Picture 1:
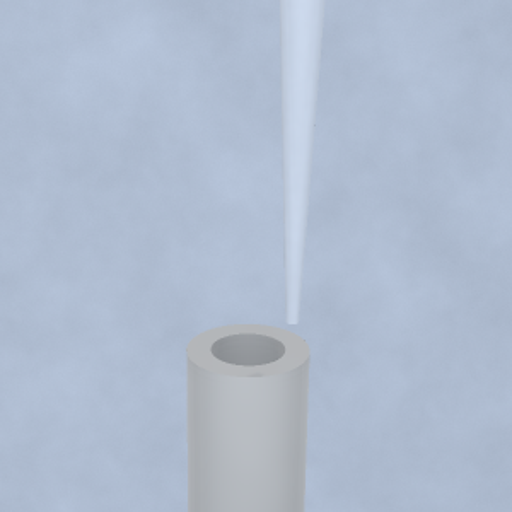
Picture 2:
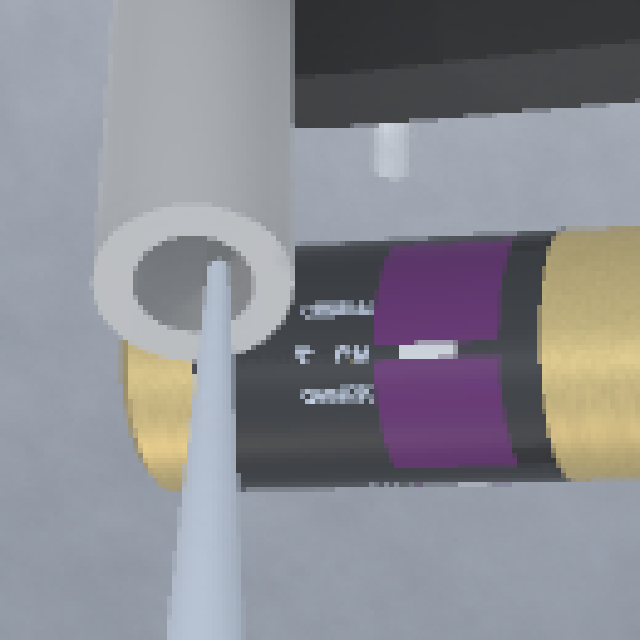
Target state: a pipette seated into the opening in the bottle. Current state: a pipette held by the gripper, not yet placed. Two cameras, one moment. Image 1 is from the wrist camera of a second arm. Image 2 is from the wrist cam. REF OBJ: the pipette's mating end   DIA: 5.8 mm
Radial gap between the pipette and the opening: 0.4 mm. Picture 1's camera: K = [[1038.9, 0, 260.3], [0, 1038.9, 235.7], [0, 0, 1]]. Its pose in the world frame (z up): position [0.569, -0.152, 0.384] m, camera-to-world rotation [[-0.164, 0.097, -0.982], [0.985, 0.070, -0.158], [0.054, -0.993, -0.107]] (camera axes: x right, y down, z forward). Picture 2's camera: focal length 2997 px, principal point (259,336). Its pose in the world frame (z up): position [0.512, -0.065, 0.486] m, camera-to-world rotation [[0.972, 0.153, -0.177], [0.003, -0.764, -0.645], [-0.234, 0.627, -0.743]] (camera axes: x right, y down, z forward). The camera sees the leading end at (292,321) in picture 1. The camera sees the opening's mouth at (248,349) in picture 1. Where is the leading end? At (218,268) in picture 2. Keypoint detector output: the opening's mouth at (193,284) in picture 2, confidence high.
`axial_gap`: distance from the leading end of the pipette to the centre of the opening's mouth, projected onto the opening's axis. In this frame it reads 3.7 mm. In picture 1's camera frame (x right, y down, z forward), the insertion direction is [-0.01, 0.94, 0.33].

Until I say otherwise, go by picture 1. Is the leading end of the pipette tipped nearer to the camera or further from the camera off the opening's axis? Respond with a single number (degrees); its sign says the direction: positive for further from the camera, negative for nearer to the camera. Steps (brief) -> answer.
If it were straight, the pipette would be seen about 66° from end-on
It's seen about 66° from end-on
Its rear end leans 66 - 66 = 0°
=> 0

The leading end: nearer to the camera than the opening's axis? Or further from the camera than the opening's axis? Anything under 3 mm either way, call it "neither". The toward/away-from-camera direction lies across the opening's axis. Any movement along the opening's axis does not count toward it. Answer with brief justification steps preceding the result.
Picture 1: leading end at (292,321), opening at (248,349)
Picture 2: leading end at (218,268), opening at (193,284)
Let g be the gap along the axis, d the offset away from picture 1's camera, and s the offset to the right in picture 1
s ≈ 3.8 mm
In picture 1 it looks 2.4 mm out along the axis: 0.9 g + 0.43 d - 0.01 s = 2.4
In picture 2 it looks 1.3 mm across the axis (right is positive): -0.98 d - 0.2 s = 1.3
Solving: g = 3.7 mm, d = -2.1 mm
=> neither

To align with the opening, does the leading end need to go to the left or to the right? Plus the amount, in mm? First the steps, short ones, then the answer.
Leading end at (292,321), opening at (248,349)
Gap along the axis ≈ 3.7 mm
Pushed straight in, it lands at (291,360)
Its miss has a component of 43.3 px to the right
Scale that way ≈ 11.37 px/mm
Offset = 43.3 / 11.37 = 3.8 mm
=> 3.8 mm left
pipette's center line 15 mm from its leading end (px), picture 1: (297,151)
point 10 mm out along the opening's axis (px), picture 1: (249,243)
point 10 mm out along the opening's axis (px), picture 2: (188,406)
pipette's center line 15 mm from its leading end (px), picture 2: (211,461)
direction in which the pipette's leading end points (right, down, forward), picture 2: [0.01, -0.64, 0.77]
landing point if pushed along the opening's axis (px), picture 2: (219,225)

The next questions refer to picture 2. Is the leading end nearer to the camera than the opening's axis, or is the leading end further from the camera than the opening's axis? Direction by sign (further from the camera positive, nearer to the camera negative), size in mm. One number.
-4.1

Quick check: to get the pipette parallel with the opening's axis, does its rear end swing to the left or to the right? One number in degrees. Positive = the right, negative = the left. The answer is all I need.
0

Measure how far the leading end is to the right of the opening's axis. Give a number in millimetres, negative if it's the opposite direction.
1.3

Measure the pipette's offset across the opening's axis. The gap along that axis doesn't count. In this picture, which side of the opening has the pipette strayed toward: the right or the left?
It has strayed toward the right.
